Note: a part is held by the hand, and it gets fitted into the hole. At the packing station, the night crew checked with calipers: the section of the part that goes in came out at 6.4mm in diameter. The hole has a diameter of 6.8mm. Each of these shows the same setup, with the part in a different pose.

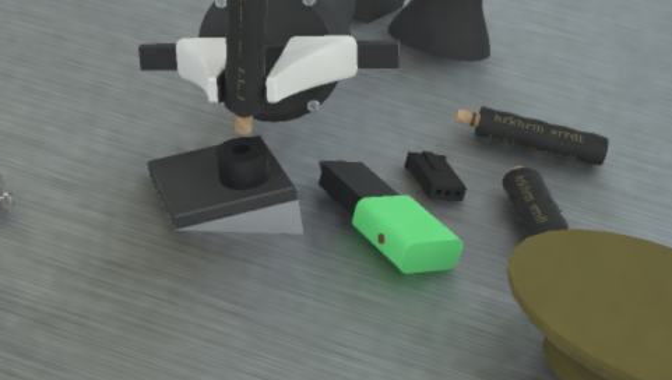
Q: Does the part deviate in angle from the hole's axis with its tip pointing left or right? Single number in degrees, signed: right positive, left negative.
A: -7
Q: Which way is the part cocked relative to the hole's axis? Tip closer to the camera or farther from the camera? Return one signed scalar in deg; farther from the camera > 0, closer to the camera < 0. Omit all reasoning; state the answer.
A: 2
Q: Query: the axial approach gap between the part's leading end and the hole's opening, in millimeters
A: 6.4 mm

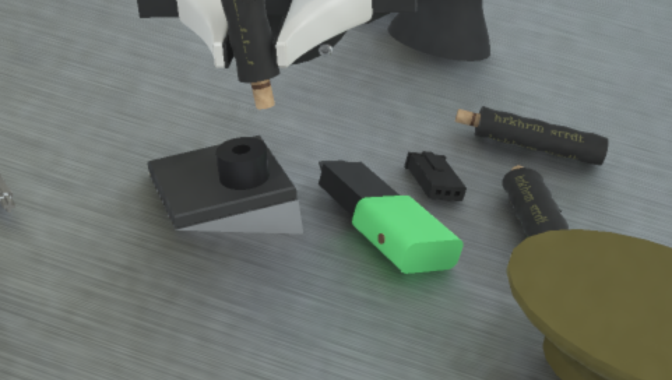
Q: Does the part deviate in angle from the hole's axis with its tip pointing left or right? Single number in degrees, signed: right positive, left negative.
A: 6
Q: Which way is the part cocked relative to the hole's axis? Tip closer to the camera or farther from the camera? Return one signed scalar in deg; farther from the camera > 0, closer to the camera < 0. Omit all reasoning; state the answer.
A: -14
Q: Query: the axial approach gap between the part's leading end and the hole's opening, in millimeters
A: 27.2 mm

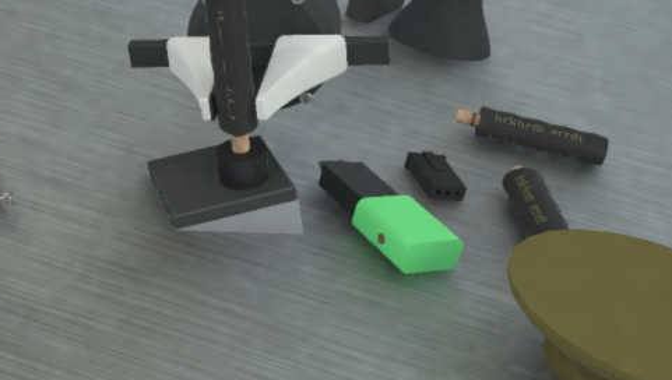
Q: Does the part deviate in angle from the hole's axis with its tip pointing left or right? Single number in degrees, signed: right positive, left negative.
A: 0
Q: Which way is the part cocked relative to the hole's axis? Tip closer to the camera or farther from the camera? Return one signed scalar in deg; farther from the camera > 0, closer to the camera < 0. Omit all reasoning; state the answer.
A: 0
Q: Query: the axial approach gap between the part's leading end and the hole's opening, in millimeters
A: 0.2 mm

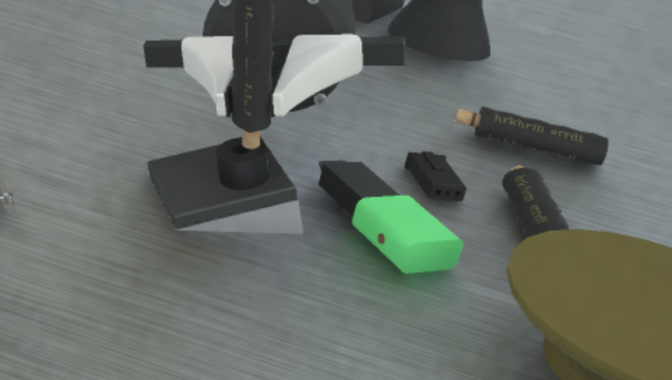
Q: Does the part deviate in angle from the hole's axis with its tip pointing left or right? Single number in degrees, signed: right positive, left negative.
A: -6
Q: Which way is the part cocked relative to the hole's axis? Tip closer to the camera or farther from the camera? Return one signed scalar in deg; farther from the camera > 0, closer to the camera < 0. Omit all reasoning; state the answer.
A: 2
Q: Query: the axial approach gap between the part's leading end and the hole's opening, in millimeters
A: 0.5 mm

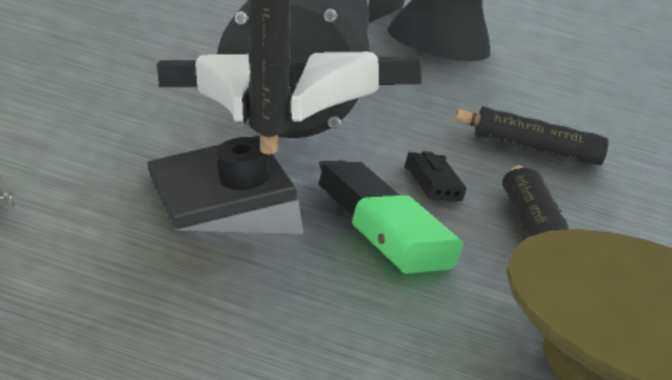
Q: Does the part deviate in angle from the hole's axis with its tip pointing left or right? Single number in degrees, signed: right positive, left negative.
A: -5
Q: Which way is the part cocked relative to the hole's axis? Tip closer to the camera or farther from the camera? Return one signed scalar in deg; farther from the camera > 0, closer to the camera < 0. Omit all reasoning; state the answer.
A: 0
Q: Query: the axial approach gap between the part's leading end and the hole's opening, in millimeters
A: 1.5 mm

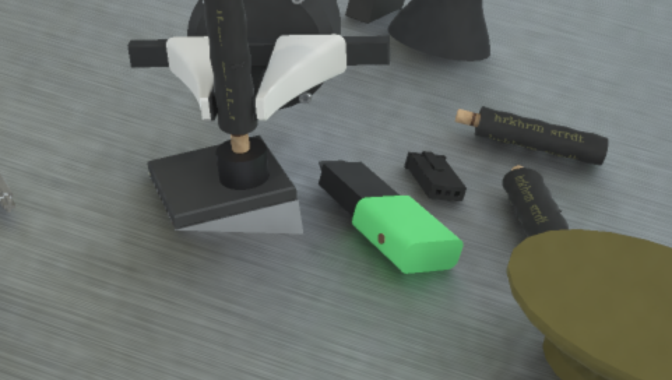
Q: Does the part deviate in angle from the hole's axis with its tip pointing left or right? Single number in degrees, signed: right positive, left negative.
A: 0
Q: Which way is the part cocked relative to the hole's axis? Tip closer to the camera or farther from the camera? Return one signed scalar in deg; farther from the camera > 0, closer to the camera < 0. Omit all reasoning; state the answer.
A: 0
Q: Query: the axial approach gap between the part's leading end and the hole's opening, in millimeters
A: 0.2 mm

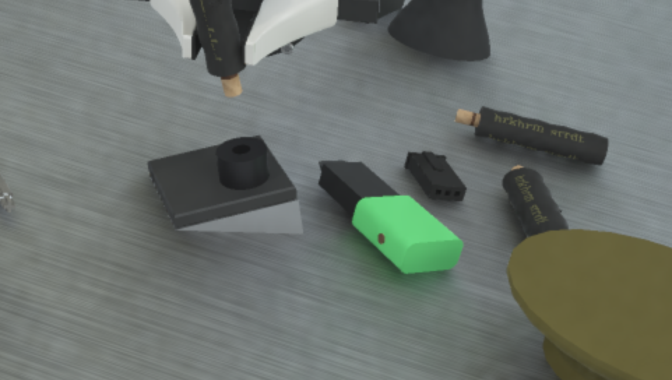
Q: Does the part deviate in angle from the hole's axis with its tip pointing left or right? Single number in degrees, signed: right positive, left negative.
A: 7
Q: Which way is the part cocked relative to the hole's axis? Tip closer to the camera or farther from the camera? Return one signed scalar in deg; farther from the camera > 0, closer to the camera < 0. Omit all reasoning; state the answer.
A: -2
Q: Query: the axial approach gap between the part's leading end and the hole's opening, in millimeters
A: 22.0 mm

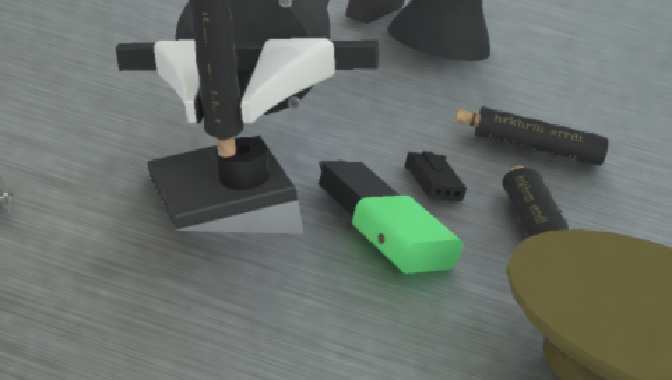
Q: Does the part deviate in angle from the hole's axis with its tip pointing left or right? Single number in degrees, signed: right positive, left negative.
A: 0
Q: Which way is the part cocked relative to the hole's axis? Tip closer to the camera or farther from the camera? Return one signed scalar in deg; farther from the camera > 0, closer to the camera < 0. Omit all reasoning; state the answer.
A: -1
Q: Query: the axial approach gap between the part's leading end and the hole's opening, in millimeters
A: 1.0 mm
